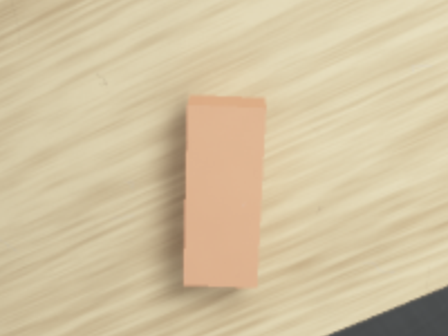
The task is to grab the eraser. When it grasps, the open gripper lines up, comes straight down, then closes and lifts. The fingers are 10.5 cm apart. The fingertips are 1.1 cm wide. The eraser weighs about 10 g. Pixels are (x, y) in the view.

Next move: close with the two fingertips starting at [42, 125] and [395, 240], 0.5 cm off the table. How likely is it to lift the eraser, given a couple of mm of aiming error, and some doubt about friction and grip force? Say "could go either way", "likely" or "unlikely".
likely
